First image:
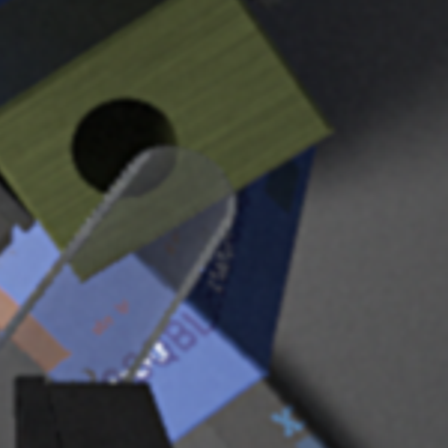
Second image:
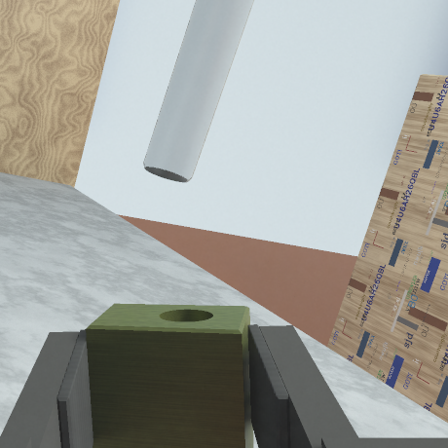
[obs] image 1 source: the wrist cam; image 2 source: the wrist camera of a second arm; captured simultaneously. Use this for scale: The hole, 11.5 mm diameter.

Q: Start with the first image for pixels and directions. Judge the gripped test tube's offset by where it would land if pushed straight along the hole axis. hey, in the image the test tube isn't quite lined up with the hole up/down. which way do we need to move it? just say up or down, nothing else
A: down
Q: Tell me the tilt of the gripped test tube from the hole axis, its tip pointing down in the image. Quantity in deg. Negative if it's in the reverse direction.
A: -9
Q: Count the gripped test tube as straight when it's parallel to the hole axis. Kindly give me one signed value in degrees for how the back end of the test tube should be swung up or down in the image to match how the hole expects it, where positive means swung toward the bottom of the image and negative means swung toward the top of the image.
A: -9°
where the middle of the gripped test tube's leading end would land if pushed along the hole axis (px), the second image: [172, 316]
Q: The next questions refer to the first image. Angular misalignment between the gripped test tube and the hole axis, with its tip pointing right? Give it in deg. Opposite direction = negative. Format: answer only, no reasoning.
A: 20
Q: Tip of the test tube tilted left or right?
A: Right
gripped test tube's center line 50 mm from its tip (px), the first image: [18, 426]
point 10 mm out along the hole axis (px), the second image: [184, 270]
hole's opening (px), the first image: [124, 147]
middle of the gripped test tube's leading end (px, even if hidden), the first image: [179, 195]
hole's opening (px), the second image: [185, 315]
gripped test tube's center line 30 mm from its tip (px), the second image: [214, 32]
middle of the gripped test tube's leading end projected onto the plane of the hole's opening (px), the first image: [142, 128]
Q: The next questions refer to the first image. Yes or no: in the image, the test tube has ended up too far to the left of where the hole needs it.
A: No
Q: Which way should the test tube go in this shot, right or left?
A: It should go left.
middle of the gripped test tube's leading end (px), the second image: [166, 174]
